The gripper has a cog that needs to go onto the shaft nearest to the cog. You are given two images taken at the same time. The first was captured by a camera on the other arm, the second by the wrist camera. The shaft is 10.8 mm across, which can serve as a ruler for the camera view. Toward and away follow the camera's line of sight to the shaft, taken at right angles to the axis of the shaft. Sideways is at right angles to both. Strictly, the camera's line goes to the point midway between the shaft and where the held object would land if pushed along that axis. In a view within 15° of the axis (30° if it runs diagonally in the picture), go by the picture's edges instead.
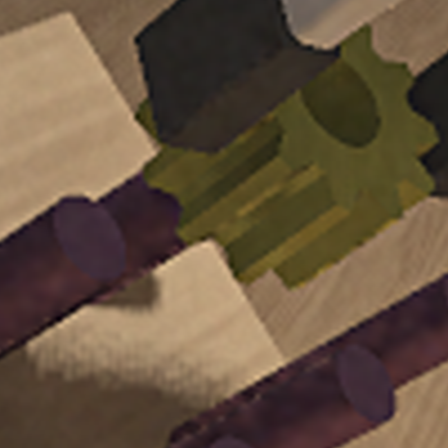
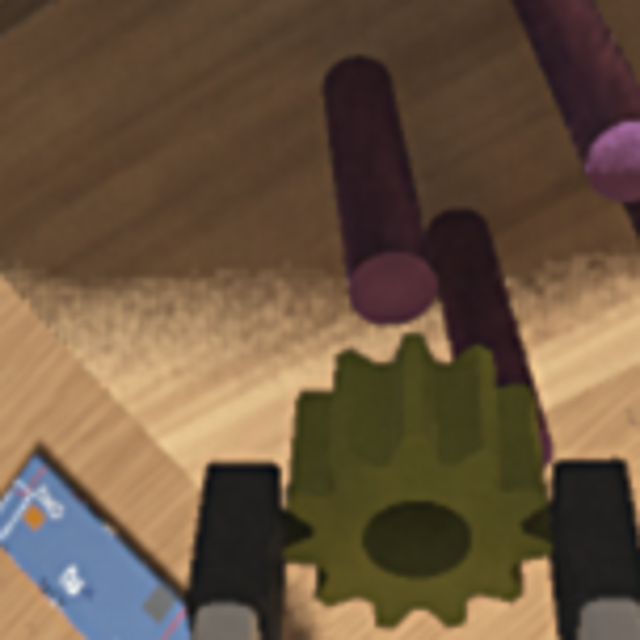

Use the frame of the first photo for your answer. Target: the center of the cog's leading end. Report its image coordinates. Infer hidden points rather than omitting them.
(239, 175)
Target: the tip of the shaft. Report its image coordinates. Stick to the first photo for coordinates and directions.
(90, 237)
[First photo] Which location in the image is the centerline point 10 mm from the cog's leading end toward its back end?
(299, 130)
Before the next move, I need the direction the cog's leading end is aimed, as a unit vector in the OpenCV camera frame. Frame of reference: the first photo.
[-0.66, 0.41, 0.63]
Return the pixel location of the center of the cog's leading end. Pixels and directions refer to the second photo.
(416, 434)
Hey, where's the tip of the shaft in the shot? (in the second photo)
(392, 290)
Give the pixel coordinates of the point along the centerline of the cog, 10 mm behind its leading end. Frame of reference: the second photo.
(416, 496)
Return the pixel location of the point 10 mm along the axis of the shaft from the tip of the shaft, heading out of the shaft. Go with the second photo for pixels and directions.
(401, 339)
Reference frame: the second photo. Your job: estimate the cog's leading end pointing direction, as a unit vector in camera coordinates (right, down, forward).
[-0.08, -0.60, 0.80]
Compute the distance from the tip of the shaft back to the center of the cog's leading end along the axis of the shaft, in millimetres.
22
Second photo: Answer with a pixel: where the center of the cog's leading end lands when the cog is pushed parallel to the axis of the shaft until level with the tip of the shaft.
(394, 314)
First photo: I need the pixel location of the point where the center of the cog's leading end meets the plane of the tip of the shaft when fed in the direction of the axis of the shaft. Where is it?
(97, 266)
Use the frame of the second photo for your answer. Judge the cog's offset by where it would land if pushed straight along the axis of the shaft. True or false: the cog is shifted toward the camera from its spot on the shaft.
False
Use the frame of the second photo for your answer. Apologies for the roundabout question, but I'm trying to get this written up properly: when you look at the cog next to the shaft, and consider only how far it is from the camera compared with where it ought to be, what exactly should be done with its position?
Move it closer to the camera
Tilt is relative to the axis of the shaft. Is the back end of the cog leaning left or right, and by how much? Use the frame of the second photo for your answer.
Left, 6°
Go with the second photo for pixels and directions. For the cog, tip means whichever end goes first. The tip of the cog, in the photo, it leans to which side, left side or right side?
right
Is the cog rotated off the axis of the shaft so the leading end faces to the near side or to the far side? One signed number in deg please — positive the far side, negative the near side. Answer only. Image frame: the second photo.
1
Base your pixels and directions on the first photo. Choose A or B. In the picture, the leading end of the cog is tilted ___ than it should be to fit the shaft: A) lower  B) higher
A
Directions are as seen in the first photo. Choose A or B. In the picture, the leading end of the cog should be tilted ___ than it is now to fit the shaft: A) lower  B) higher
B
